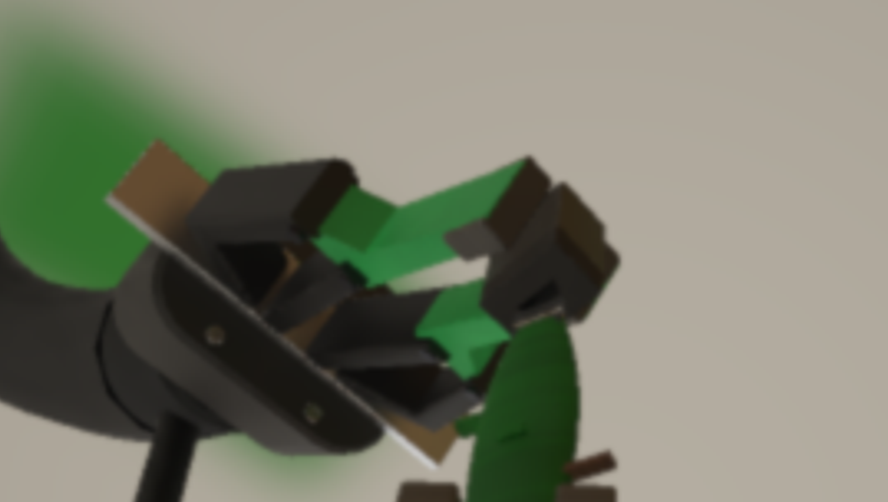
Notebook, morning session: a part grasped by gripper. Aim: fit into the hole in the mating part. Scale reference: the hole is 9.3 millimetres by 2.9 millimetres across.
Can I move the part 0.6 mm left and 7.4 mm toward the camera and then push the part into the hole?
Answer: Not yet. That move goes the wrong way. Twist the part 17 degrees counterclockwise, as seen from its back end. Shift the part 0.6 mm left and 7.4 mm away from the camera. Then guide it straight in.
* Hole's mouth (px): (540, 299)
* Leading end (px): (541, 311)
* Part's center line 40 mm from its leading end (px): (520, 470)
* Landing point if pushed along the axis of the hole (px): (548, 262)
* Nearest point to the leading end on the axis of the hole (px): (533, 349)
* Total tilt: 0 degrees
